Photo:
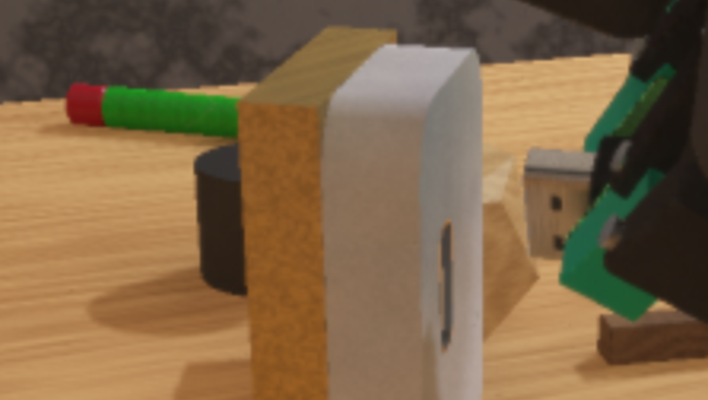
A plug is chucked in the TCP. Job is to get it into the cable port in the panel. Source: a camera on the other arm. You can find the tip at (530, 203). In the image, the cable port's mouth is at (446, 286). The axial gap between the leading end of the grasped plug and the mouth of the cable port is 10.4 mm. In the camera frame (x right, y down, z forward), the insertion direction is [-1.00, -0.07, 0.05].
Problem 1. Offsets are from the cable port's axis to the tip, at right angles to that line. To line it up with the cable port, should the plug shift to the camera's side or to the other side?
the camera's side

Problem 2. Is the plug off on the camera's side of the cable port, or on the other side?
the other side

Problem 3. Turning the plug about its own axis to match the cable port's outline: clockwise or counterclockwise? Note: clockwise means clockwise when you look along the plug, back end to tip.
Clockwise

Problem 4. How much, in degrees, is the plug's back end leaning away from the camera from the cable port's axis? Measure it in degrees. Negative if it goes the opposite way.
-2
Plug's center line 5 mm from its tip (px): (563, 206)
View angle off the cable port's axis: 80°
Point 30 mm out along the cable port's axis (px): (652, 300)
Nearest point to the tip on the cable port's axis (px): (517, 291)
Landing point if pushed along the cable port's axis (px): (460, 199)
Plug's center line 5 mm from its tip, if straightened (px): (563, 206)
